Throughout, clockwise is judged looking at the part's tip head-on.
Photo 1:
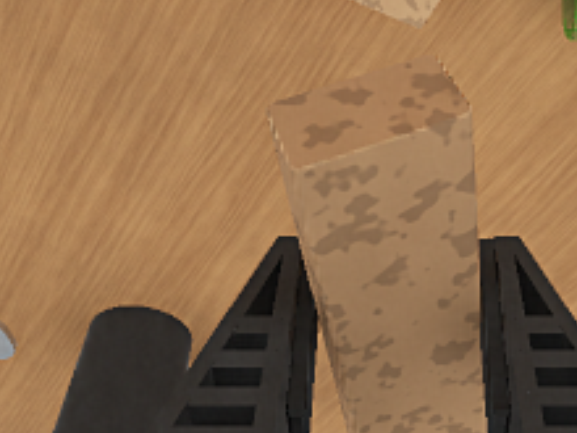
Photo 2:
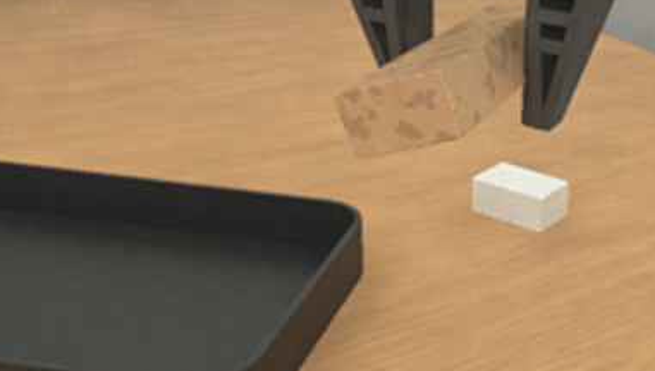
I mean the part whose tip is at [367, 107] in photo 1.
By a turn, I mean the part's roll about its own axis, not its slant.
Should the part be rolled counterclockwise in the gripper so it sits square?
no
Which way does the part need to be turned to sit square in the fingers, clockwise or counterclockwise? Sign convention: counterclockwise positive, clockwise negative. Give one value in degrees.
-20.8
